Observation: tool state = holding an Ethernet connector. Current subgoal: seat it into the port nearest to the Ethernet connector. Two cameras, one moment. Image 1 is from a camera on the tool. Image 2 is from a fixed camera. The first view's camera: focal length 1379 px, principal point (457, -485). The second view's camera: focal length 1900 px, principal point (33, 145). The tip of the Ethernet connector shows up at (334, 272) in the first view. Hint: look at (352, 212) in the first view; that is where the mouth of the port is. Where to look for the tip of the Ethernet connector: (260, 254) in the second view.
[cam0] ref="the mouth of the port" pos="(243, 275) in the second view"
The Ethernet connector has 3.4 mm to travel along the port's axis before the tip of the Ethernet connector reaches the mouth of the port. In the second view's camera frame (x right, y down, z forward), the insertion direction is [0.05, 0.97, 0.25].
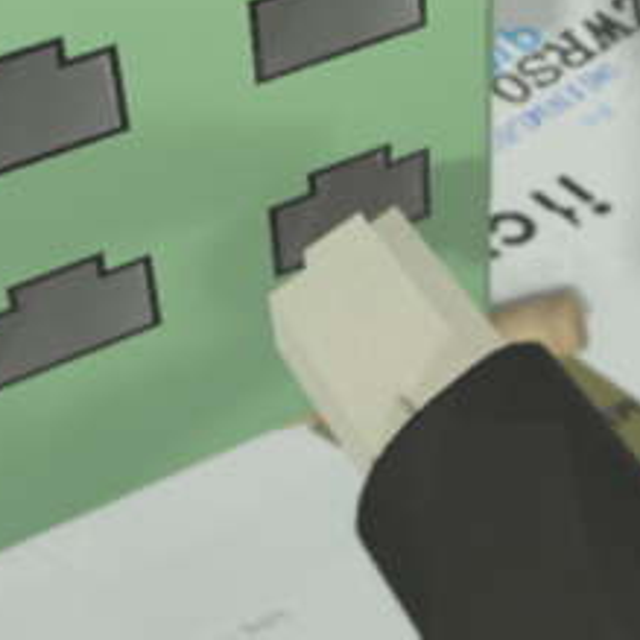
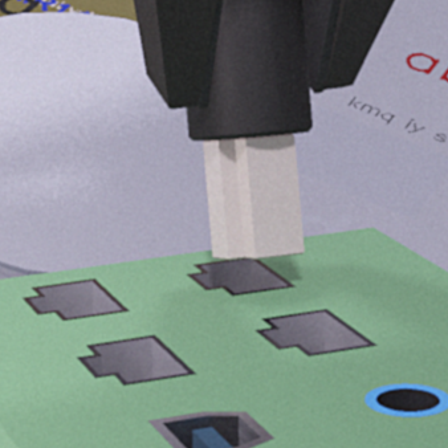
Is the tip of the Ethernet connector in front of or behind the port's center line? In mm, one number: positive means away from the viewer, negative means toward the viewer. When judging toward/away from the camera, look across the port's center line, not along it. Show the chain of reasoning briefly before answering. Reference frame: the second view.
The second view: leading end at (260, 254), port at (243, 275)
The first view: leading end at (334, 272), port at (352, 212)
Let g be the gap along the axis, d the offset away from the second view's camera, and s the offset to the right in the second view
s ≈ 2.3 mm
In the second view it looks 2.6 mm out along the axis: 0.95 g + 0.32 d = 2.6
In the first view it looks -3.0 mm across the axis (right is positive): 0.82 d - 0.57 s = -3.0
Solving: g = 3.4 mm, d = -2.1 mm
So: -2.1
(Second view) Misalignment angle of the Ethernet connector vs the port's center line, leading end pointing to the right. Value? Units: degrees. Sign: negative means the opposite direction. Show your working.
Leading end at (260, 254)
30 mm back along its center line: (240, 18)
If it were straight, that would be at (256, 21)
The difference has a component of 15.6 px to the left
At about 8.11 px/mm, that's 15.6 / 8.11 = 1.9 mm
Its rear end leans asin(1.9 / 30) = 4° that way, so its leading end points to the right
So: 4
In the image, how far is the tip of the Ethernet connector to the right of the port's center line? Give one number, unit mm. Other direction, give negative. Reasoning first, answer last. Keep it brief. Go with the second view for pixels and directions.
Leading end at (260, 254), port at (243, 275)
Gap along the axis ≈ 3.4 mm
Pushed straight in, it lands at (261, 280)
Its miss has a component of 17.9 px to the right
Scale that way ≈ 7.91 px/mm
Offset = 17.9 / 7.91 = 2.3 mm
So: 2.3
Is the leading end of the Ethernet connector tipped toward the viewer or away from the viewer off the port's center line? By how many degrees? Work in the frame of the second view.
13° toward
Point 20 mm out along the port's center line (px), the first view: (453, 453)
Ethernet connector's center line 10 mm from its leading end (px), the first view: (410, 376)
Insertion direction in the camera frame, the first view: [-0.41, -0.42, 0.81]
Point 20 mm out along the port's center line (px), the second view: (240, 124)
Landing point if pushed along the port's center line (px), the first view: (320, 235)
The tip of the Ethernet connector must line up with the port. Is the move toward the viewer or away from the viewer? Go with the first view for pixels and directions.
Toward
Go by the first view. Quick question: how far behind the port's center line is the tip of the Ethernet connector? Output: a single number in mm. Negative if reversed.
0.7
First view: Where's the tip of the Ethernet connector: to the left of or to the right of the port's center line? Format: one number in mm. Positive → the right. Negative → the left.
-3.0
